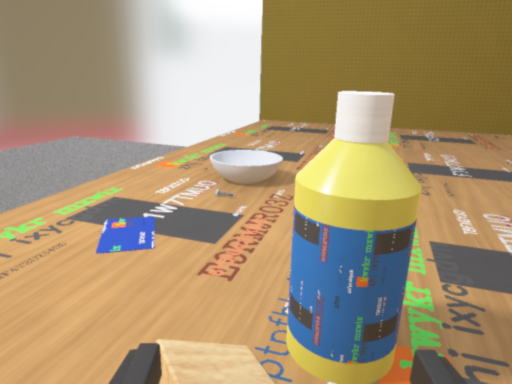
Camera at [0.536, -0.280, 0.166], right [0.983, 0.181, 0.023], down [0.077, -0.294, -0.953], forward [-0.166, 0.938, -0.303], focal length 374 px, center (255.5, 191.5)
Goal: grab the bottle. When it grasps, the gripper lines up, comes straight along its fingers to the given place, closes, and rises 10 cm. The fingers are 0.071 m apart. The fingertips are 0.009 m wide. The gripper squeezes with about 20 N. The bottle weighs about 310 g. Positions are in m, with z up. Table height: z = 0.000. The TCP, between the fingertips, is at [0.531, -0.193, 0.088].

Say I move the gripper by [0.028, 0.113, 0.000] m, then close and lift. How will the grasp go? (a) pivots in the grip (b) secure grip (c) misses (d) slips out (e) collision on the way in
b

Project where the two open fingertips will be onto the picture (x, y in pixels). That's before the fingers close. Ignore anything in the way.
[293, 220] and [421, 223]
